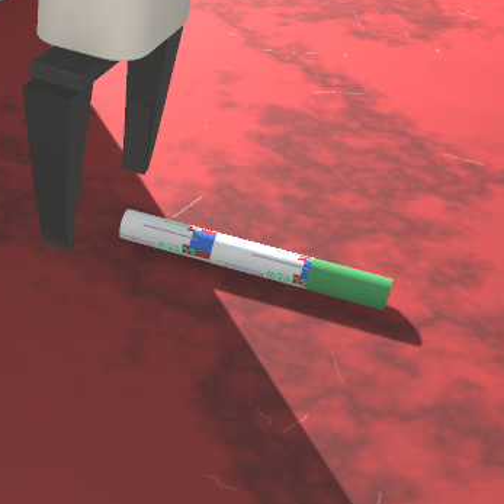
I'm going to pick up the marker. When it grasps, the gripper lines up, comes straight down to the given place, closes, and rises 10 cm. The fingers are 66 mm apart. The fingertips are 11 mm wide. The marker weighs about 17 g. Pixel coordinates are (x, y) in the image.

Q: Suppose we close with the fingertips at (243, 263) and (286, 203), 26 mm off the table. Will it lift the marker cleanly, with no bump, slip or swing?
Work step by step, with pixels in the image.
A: Way in: clear.
Between the pads: nothing. They close 9 mm short of it.
Answer: No.
